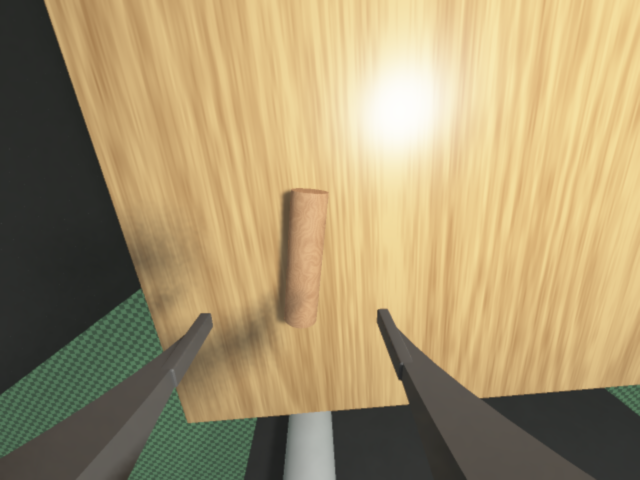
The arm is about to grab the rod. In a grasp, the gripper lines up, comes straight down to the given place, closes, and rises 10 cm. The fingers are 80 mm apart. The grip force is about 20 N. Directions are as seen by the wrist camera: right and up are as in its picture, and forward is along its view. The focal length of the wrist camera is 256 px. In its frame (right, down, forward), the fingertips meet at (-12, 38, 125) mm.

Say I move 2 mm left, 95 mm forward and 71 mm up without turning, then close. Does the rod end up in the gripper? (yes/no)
yes

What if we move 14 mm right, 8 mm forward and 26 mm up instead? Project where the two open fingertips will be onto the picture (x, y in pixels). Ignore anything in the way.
(245, 264) and (399, 261)

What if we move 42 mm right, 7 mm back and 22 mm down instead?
(296, 372) and (469, 367)

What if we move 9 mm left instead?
(193, 319) and (357, 315)
